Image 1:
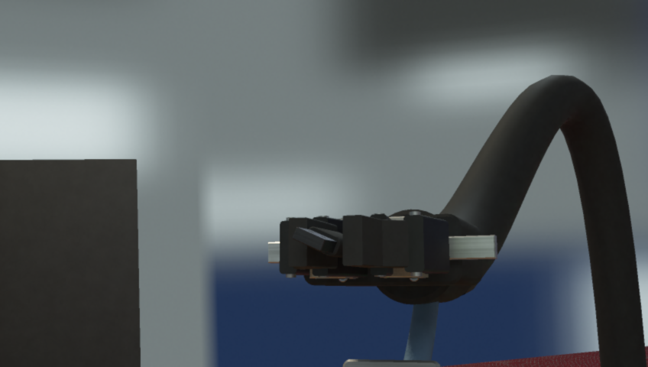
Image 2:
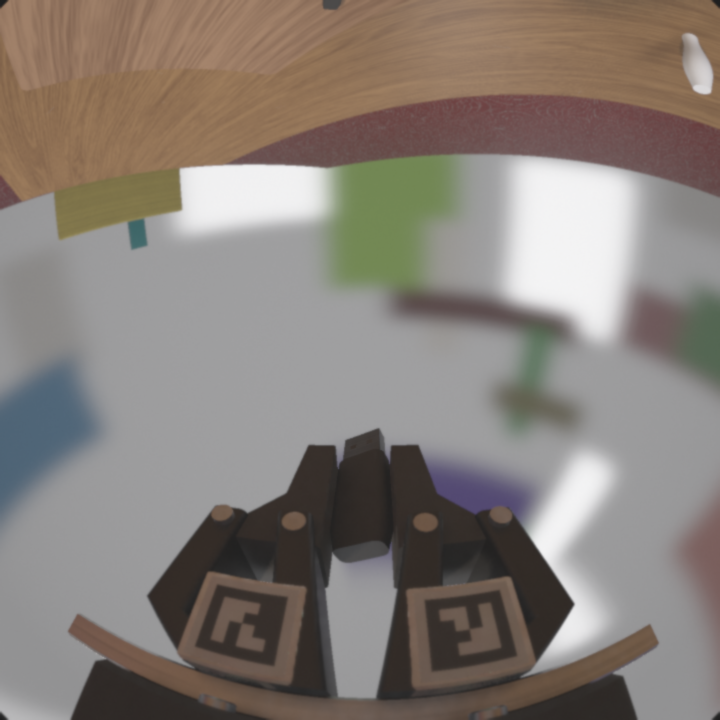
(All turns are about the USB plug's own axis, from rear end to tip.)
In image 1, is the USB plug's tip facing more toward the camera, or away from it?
toward
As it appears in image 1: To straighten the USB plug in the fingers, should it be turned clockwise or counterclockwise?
counterclockwise
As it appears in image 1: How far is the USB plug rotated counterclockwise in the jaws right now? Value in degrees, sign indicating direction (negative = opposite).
-24
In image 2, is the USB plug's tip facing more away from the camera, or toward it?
away
